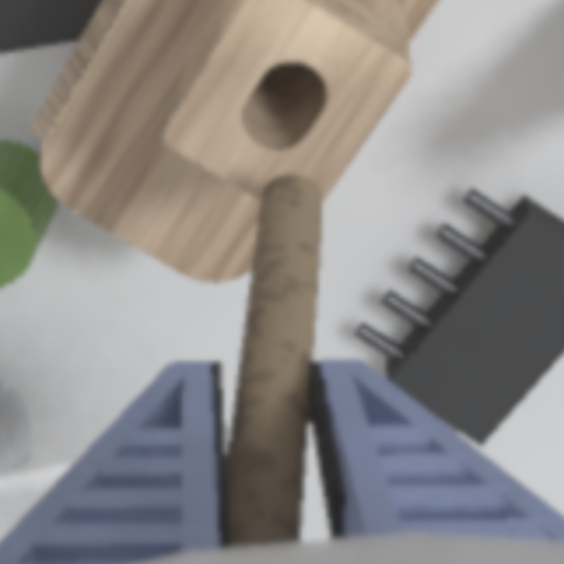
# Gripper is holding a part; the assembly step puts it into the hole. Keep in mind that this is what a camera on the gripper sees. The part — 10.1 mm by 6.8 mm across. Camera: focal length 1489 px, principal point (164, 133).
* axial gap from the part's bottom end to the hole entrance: 10.6 mm
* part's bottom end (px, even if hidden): (292, 208)
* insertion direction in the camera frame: [0.12, -0.35, 0.93]
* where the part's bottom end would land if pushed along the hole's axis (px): (295, 173)
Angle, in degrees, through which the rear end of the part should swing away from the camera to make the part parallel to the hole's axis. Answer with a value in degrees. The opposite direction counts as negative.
-11
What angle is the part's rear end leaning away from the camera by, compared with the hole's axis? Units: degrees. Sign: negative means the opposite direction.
11
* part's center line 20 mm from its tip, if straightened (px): (284, 287)
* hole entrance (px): (284, 105)
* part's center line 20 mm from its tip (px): (281, 320)
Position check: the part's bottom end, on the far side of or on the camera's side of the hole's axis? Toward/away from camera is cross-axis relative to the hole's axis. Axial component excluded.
far side
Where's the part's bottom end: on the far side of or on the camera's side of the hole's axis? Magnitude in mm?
8.2 mm to the far side
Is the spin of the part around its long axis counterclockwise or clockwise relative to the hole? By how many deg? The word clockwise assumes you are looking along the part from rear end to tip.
31° counterclockwise
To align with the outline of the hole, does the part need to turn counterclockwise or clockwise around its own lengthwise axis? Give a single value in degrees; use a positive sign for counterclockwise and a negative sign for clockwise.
-31
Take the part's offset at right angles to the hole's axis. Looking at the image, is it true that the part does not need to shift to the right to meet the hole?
Yes
